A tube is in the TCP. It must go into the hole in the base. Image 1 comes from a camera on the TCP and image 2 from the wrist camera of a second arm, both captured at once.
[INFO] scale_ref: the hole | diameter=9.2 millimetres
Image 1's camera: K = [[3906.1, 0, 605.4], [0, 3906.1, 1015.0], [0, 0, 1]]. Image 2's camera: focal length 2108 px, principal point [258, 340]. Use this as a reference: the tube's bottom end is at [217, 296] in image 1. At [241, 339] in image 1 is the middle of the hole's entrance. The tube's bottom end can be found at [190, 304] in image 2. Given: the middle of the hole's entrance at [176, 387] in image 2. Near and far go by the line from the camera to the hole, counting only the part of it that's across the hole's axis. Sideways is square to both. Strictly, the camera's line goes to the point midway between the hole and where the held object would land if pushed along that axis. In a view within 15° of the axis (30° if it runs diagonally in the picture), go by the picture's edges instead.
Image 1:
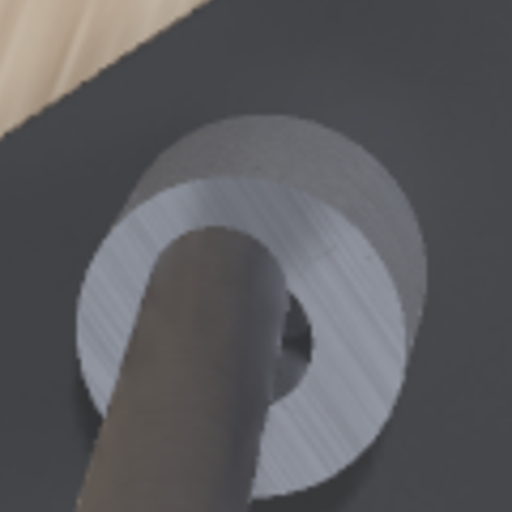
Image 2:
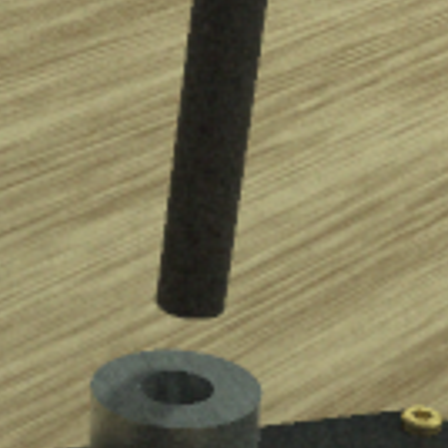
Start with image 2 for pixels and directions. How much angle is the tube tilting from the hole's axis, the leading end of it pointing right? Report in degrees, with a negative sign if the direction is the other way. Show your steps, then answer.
Leading end at [190, 304]
30 mm back along its center line: [220, 73]
If it were straight, that would be at [204, 71]
The difference has a component of 15.6 px right
At about 8.57 px/mm, that's 15.6 / 8.57 = 1.8 mm
Its tail end leans asin(1.8 / 30) = 3° that way, so its leading end points left
Answer: -3
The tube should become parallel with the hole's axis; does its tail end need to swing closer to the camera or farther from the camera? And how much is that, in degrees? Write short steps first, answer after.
If it were straight, the tube would be seen about 65° from end-on
It's seen about 65° from end-on
Its tail end leans 65 - 65 = 0°
Answer: 0°
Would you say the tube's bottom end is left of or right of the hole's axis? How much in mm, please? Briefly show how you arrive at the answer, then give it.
Leading end at [190, 304], hole at [176, 387]
Gap along the axis ≈ 8.9 mm
Pushed straight in, it lands at [186, 368]
Its miss has a component of 8.3 px right
Scale that way ≈ 8.1 px/mm
Offset = 8.3 / 8.1 = 1.0 mm
Answer: right, 1.0 mm
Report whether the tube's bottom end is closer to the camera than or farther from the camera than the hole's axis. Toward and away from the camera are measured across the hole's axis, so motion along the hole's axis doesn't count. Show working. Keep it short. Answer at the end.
Image 2: leading end at [190, 304], hole at [176, 387]
Image 1: leading end at [217, 296], hole at [241, 339]
Let g be the gap along the axis, d the offset away from image 2's camera, and s the offset to the right in image 2
s ≈ 1.0 mm
In image 2 it looks 10.3 mm out along the axis: 0.89 g + 0.46 d = 10.3
In image 1 it looks -1.8 mm out along the axis: 0.31 g - 0.76 d - 0.57 s = -1.8
Solving: g = 8.9 mm, d = 5.2 mm
Answer: farther
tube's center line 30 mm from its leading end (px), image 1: [179, 447]
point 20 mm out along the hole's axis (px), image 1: [198, 437]
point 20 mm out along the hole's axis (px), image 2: [185, 237]
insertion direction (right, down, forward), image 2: [-0.07, 0.90, 0.43]
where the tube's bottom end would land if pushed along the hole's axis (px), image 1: [236, 256]
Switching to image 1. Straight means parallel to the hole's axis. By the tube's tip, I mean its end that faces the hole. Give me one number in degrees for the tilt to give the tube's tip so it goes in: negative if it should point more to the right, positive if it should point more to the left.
-3°
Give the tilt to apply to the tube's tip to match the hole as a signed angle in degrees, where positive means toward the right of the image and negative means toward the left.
+3°
